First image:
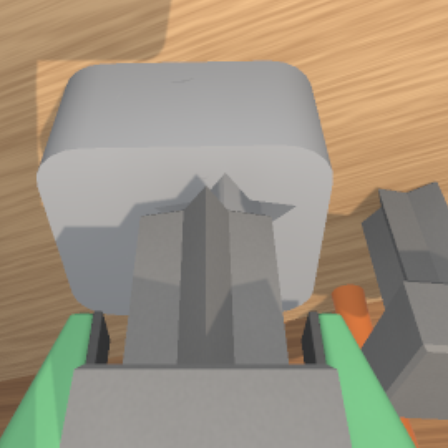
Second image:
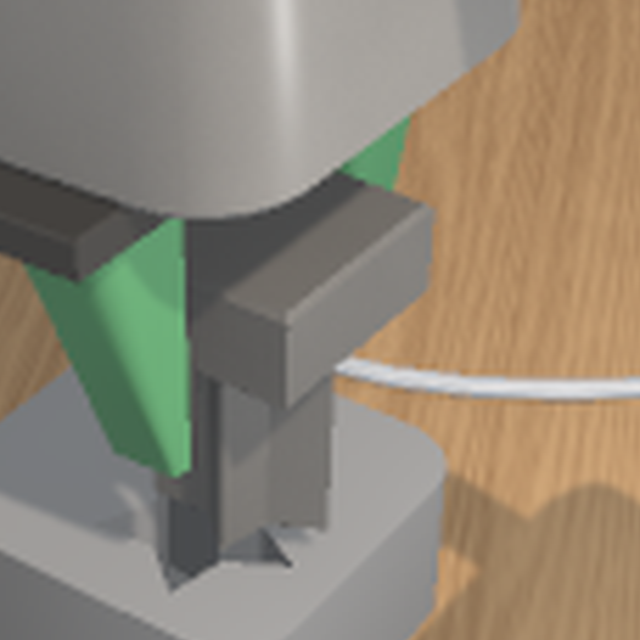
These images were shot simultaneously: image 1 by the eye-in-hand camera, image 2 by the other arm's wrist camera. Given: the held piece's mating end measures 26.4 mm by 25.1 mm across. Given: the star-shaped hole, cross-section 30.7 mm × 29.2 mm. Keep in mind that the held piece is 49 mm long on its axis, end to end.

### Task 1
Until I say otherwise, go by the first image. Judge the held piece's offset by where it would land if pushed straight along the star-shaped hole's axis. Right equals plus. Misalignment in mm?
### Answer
-4.2 mm

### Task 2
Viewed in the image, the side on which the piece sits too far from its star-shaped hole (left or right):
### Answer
Left

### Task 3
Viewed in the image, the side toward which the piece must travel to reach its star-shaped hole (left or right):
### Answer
Right

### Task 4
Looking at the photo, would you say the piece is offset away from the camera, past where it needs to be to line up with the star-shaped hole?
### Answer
No

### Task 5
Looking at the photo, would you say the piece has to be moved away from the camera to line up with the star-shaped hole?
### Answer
Yes
